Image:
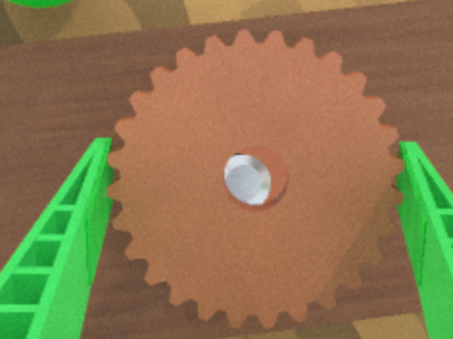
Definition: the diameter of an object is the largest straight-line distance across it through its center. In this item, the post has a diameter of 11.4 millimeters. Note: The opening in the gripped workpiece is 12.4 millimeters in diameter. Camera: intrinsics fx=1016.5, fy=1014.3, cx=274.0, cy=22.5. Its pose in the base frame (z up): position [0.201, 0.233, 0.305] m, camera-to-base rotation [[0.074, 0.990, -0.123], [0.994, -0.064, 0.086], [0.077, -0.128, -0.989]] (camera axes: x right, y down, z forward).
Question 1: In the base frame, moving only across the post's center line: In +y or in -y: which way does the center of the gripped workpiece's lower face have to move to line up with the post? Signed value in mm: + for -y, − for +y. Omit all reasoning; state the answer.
2
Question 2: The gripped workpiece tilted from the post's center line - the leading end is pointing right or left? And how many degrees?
Right, 3°
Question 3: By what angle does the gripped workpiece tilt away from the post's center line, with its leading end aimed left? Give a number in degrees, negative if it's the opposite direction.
-3
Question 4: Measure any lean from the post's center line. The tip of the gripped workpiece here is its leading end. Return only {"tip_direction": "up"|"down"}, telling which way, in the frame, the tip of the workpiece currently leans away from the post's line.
{"tip_direction": "up"}
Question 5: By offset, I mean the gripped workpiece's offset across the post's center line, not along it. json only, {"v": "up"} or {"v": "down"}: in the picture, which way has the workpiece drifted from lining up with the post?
{"v": "up"}
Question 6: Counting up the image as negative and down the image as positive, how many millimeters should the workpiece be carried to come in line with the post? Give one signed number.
+2 mm
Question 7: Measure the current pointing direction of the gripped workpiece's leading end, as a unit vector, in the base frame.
[-0.11, 0.06, -0.99]
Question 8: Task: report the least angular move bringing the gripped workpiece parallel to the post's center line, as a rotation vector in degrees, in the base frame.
[-3, -6, 0]
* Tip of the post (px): (243, 183)
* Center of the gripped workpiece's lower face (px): (255, 172)
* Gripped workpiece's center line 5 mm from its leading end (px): (255, 176)
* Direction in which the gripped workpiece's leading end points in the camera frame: [-0.03, 0.01, 1.00]
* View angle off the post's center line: 3°
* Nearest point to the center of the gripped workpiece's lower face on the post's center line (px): (245, 184)
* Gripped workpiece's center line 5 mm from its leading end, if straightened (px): (257, 173)
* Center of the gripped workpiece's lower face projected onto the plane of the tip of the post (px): (253, 172)
